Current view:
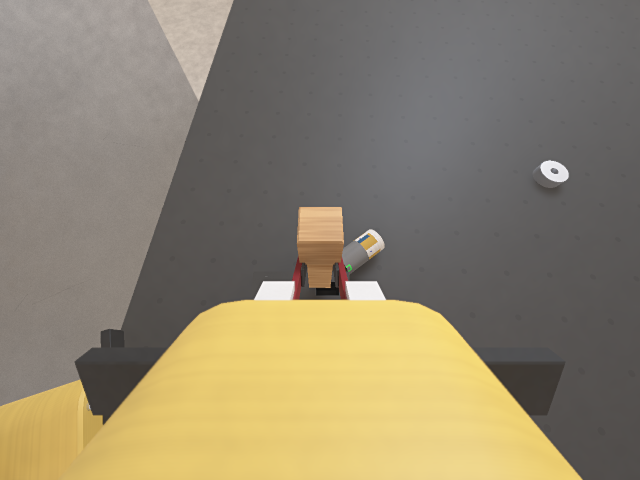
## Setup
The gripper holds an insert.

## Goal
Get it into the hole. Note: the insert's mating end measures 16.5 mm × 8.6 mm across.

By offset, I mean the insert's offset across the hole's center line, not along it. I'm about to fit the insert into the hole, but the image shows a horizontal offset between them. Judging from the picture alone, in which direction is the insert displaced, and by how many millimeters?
Left, 6.1 mm.

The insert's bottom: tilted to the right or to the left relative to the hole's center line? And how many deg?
0°

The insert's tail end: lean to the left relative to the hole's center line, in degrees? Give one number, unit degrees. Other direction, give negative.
0

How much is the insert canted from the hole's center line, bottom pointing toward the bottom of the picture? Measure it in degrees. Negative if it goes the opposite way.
9

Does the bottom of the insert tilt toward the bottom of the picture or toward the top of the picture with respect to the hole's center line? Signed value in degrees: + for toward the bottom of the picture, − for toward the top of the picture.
9

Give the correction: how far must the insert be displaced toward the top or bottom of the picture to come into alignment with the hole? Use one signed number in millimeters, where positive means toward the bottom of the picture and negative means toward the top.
+3.0 mm

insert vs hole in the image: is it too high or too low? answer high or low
high

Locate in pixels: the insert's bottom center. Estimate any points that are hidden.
(319, 283)

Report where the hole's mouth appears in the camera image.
(327, 288)

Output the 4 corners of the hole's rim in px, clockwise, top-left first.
(315, 281), (338, 281), (339, 295), (315, 295)

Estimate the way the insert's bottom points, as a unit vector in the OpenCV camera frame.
[0.00, 0.53, 0.85]

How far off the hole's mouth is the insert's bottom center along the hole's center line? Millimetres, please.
Unclear from nearly end-on: probably 0 to 17 mm. A side view would settle it.

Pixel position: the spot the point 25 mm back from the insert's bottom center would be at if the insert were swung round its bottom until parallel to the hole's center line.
(319, 275)

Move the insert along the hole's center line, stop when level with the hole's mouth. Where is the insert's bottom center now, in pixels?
(319, 284)
